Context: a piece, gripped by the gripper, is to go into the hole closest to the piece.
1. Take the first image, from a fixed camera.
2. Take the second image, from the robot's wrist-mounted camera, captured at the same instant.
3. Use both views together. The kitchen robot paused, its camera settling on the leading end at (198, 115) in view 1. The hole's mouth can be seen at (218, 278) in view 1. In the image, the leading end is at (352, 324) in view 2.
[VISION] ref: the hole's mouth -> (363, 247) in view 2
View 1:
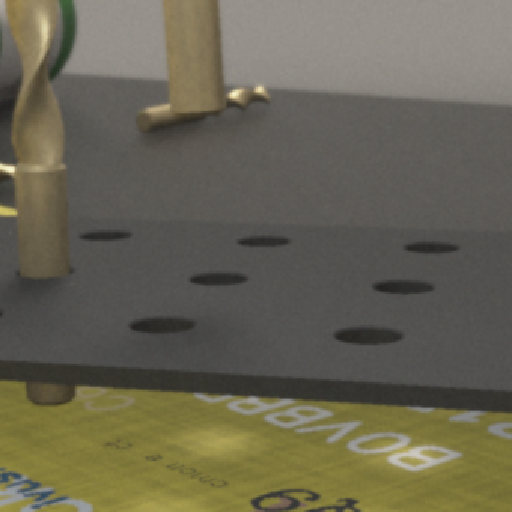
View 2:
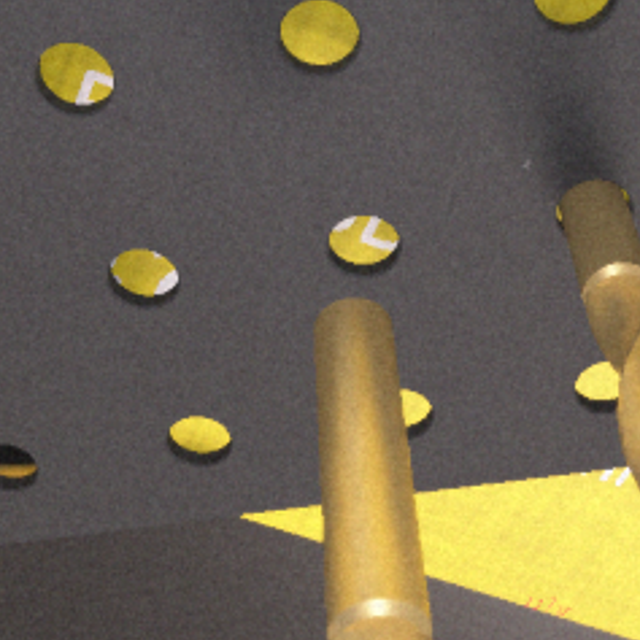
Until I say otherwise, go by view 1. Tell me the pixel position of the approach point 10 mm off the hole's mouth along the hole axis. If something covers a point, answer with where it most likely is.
(217, 203)
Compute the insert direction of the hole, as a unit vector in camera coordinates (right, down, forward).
[0.02, 0.96, 0.27]
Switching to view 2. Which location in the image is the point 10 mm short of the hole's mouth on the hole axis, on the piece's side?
(364, 303)
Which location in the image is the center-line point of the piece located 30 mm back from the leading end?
(377, 601)
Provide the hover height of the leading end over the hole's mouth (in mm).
22 mm
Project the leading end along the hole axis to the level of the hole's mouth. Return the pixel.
(353, 191)
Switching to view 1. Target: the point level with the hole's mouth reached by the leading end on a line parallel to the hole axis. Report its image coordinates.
(202, 290)
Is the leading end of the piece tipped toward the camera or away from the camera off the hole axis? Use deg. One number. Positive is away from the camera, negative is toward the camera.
-2.2
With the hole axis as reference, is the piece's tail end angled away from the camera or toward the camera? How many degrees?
Away, 2.2°
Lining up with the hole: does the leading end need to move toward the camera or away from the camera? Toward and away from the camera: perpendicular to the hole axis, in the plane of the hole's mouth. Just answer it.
Away
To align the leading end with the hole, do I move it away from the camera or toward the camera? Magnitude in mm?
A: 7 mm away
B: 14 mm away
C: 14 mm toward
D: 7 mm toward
A
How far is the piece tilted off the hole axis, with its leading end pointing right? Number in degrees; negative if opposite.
2.6
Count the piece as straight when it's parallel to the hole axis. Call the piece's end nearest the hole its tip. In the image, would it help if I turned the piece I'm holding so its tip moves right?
No
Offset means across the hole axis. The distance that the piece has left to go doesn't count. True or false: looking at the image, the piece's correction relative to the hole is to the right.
True
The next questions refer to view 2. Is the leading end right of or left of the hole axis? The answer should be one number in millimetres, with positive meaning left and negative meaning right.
1
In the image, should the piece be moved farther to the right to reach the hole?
Yes
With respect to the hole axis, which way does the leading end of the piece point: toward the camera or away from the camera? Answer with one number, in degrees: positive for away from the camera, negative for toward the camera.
-0.8
